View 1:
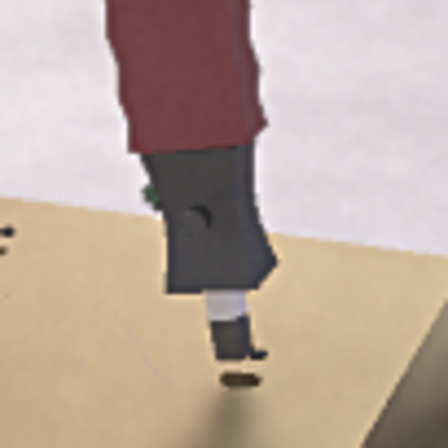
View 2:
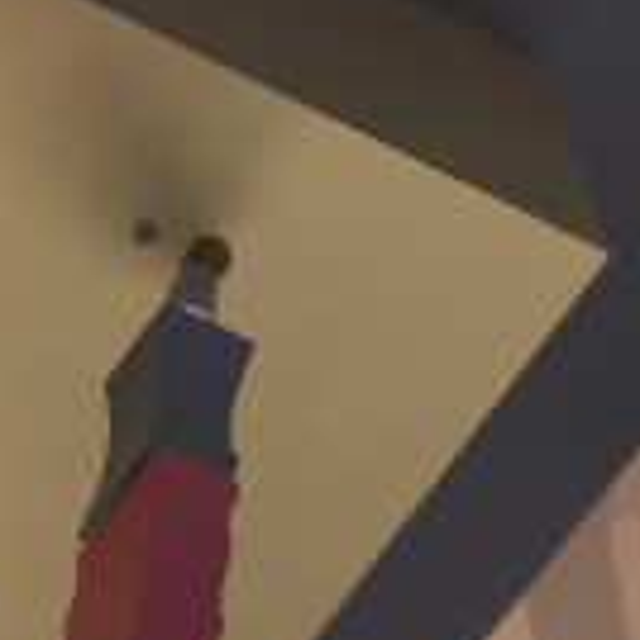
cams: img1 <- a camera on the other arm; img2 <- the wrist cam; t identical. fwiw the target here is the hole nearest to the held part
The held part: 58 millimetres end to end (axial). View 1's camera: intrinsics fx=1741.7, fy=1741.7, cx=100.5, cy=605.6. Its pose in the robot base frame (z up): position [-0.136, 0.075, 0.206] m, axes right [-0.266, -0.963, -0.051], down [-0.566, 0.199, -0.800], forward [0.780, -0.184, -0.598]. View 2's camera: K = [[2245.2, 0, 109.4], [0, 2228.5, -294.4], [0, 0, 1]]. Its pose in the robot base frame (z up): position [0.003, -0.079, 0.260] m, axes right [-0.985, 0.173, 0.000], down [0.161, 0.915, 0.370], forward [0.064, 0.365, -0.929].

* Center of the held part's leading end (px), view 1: x=234, y=355
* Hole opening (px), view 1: x=240, y=378
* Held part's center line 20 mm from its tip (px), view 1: x=202, y=165
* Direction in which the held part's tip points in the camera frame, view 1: [0.19, 0.85, 0.48]
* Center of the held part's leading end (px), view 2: x=191, y=281
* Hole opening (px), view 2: x=203, y=258
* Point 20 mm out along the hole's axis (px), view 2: x=215, y=434
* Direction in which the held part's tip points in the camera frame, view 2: [0.14, -0.49, 0.86]
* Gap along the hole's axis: 2.3 mm
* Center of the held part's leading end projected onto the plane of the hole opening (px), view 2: x=190, y=263
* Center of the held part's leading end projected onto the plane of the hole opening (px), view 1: x=235, y=374

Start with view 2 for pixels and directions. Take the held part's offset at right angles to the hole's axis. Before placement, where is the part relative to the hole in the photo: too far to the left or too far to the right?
It's too far to the left.

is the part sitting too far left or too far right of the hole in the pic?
too far left

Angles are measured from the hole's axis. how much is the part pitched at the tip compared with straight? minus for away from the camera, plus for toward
+7°

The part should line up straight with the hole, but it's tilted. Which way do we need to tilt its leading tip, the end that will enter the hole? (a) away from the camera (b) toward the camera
a

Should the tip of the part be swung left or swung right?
It should be swung left.
